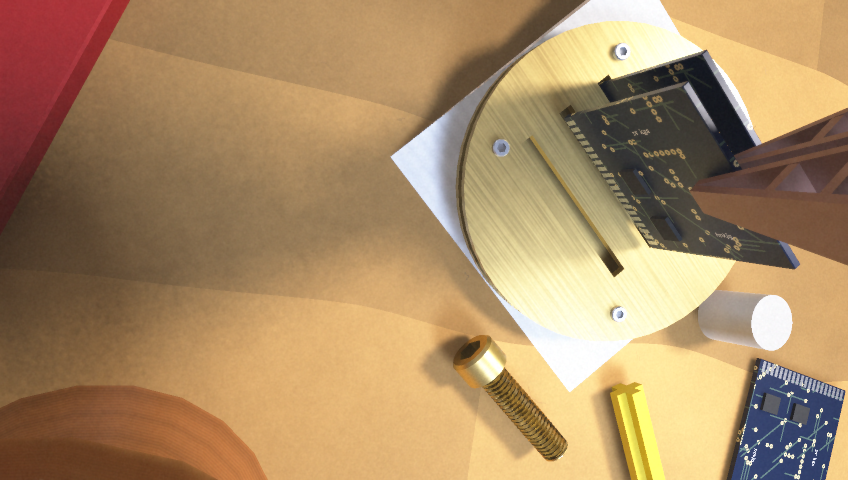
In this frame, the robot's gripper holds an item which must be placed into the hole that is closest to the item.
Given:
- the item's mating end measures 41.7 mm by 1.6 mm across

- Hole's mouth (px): [611, 178]
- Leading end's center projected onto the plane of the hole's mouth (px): [606, 183]

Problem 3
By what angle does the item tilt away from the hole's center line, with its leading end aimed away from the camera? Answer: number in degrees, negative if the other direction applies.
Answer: -3

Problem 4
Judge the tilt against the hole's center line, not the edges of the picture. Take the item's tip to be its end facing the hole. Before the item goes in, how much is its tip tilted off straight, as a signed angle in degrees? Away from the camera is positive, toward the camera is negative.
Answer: -3°
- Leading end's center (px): [610, 183]

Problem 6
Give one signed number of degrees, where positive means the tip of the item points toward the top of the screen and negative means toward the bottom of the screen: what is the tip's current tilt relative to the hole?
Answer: -2

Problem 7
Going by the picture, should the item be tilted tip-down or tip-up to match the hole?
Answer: tip-up
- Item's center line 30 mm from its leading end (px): [692, 180]

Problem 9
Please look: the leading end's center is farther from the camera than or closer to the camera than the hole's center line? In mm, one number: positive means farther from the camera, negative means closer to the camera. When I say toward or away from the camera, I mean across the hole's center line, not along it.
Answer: -1.3

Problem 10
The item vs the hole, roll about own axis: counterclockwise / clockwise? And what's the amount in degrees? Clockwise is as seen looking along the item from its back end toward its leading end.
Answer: 0°

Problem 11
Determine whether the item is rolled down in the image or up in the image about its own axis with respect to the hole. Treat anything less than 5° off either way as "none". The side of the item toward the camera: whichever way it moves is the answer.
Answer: none
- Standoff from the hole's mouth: 2.3 mm
